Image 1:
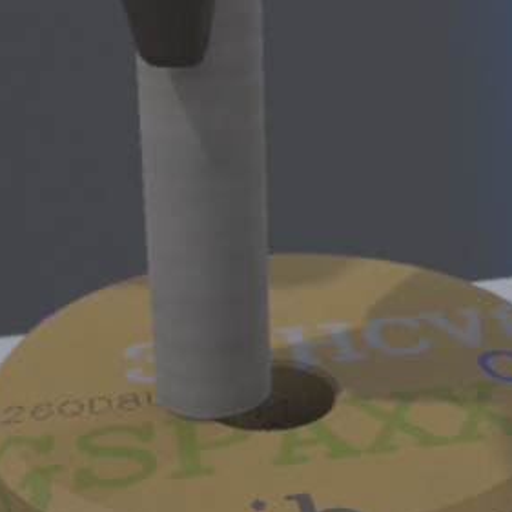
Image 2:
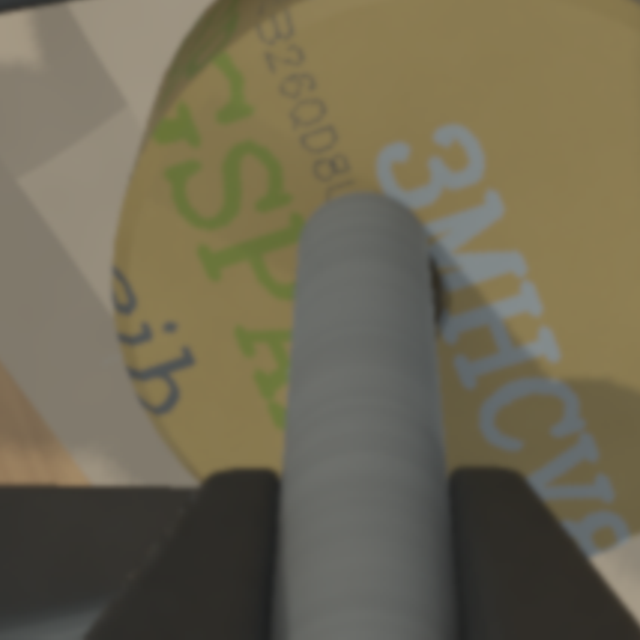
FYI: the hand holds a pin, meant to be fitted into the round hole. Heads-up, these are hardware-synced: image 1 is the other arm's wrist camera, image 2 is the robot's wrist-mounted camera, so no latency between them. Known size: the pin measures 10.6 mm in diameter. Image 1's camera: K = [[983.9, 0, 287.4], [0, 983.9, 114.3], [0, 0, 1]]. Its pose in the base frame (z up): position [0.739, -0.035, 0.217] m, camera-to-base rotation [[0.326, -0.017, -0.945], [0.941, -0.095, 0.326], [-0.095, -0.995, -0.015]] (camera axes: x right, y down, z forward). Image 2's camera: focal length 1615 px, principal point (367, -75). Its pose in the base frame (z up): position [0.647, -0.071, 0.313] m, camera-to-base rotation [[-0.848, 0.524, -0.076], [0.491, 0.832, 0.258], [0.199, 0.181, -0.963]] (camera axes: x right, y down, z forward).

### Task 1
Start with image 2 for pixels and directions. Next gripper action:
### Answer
Move the pin 1 mm right and 5 mm away from the camera. Then push it straight in.
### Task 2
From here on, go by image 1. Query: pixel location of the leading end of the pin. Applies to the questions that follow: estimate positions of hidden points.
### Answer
(213, 388)
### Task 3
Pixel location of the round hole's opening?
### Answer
(268, 392)
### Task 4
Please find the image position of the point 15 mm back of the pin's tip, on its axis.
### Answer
(207, 233)
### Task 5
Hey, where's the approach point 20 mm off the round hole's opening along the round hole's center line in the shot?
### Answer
(262, 183)
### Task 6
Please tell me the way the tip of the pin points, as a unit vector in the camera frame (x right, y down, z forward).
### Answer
[0.02, 0.97, 0.22]
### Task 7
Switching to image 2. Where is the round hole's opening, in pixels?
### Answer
(371, 301)
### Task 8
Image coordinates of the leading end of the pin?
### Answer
(363, 250)
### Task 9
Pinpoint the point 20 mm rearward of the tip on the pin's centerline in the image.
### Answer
(363, 389)
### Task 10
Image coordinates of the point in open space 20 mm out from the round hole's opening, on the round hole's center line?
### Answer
(373, 446)
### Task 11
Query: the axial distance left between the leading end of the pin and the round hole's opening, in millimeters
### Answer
0
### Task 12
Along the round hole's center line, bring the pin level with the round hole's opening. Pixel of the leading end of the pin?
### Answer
(363, 247)
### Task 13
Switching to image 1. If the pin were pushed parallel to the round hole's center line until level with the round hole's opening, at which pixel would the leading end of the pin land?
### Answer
(213, 392)
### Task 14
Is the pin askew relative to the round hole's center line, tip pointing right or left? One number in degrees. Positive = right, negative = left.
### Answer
0
